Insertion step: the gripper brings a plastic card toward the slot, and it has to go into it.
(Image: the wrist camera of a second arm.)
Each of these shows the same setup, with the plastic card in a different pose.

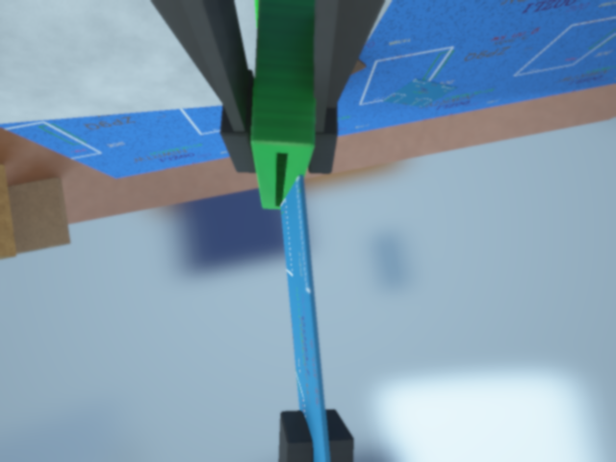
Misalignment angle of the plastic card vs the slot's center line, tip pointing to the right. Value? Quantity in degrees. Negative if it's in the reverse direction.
-7
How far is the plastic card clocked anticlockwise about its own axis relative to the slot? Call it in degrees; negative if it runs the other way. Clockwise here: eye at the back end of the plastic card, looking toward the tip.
-2
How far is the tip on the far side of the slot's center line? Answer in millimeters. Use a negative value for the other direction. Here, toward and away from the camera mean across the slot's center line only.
-3.6
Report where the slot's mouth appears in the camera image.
(280,187)
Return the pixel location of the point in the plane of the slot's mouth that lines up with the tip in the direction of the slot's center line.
(289,184)
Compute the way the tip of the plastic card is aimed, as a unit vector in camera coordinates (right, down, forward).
[-0.09, -1.00, 0.02]
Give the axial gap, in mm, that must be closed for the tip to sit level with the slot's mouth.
2.5 mm

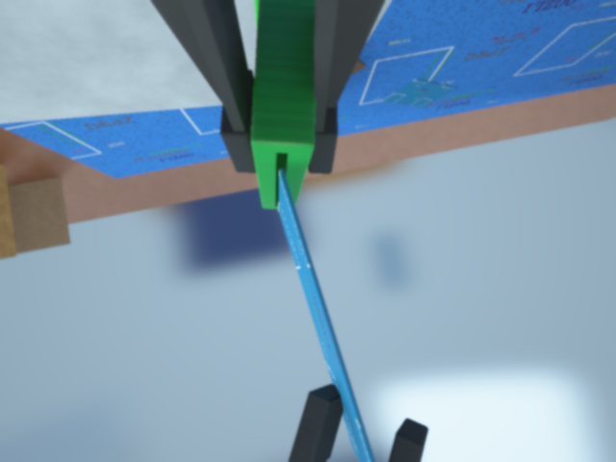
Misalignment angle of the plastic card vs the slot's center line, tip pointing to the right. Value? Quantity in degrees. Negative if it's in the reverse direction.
-19
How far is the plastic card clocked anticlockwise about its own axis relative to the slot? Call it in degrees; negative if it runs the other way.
1
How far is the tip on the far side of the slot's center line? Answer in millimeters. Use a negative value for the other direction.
6.7
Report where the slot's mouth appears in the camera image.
(280,187)
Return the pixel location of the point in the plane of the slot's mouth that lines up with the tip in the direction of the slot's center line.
(280,193)
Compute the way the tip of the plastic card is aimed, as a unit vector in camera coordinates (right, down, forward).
[-0.30, -0.95, 0.08]
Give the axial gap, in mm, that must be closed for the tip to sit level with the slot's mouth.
0.5 mm

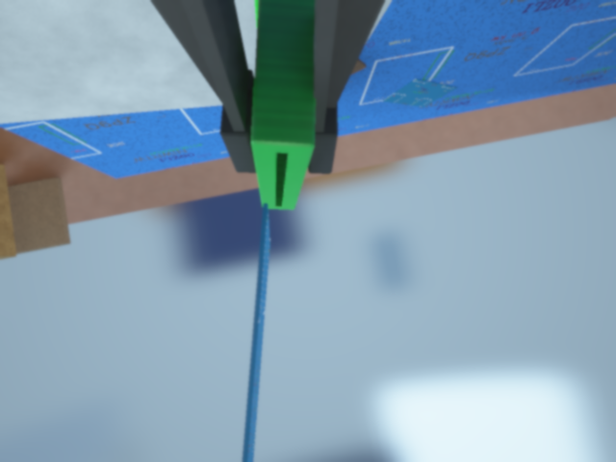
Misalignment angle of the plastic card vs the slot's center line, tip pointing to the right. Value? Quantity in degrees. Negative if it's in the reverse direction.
2
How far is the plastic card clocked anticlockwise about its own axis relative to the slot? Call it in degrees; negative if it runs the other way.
0
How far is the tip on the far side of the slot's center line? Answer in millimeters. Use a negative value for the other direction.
-1.3
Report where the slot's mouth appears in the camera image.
(280,187)
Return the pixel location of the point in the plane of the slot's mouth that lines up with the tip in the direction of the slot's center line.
(269,185)
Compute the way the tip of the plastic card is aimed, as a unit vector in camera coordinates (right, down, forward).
[0.06, -0.98, 0.19]
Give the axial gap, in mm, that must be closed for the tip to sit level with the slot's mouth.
12.0 mm
